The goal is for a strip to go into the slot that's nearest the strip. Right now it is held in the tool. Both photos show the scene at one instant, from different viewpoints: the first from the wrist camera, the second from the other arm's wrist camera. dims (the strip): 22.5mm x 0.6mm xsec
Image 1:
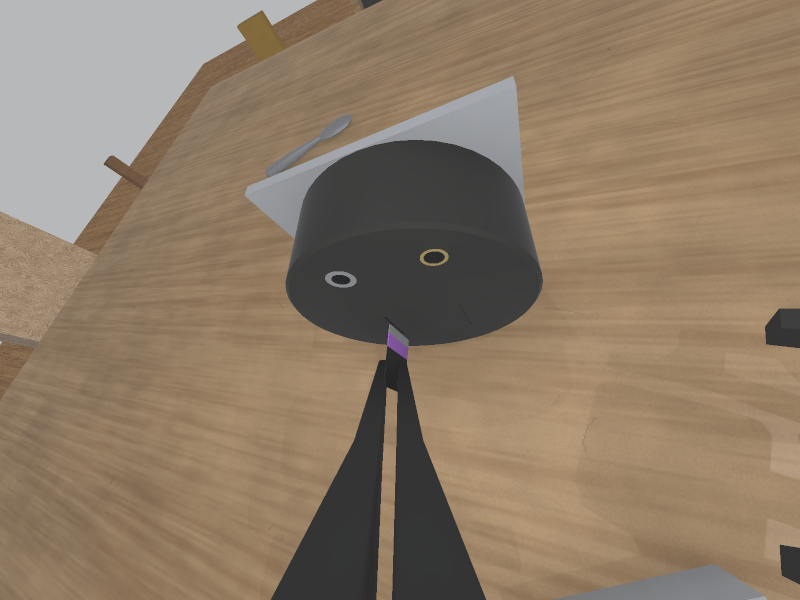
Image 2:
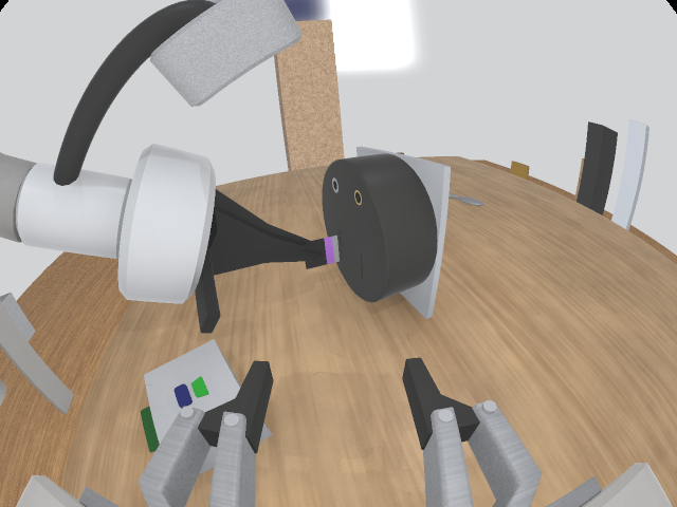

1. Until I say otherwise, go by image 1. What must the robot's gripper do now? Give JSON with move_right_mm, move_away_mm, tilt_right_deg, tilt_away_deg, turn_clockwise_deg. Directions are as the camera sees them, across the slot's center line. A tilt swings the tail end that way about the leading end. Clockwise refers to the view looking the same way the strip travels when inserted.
{"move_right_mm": -2.2, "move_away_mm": -1.2, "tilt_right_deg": 5, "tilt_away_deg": -2, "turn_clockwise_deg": -1}

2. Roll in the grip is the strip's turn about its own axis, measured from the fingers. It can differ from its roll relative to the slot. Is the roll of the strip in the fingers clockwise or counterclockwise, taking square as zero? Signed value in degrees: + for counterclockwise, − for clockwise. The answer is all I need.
22
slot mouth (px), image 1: (395, 326)
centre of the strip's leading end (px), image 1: (399, 332)
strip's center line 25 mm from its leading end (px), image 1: (394, 387)
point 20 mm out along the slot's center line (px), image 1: (394, 368)
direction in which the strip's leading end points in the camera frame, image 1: [0.08, -0.90, 0.43]
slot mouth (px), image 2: (340, 244)
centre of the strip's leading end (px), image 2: (338, 248)
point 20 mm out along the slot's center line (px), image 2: (315, 251)
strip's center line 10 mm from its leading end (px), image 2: (325, 251)
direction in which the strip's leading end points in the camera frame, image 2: [0.95, -0.23, 0.22]
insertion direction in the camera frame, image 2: [0.92, -0.27, 0.30]
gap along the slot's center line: 3 mm
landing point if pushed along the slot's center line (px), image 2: (341, 247)
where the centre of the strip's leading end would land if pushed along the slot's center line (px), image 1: (399, 327)
